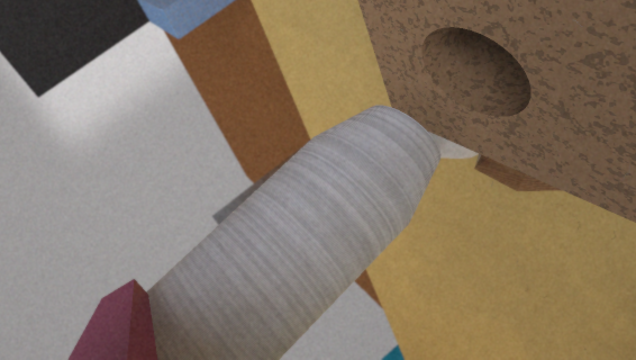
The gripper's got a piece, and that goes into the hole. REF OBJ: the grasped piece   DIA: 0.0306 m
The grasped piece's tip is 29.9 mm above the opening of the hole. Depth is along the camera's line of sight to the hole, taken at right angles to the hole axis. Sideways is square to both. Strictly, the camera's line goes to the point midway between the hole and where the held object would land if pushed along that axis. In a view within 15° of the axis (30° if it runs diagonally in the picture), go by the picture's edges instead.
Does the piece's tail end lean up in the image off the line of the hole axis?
No
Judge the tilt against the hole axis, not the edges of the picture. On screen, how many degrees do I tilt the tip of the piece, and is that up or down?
5°, down
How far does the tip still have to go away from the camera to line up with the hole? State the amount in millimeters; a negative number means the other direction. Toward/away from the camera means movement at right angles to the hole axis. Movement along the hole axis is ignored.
2.5
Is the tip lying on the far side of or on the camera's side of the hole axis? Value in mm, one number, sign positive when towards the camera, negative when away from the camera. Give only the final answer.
2.5
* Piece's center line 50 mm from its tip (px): (270, 264)
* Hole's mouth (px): (470, 72)
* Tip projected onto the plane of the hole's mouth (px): (480, 72)
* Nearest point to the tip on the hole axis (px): (393, 134)
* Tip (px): (401, 135)
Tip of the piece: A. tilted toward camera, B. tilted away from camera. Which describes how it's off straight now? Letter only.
B
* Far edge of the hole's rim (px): (445, 93)
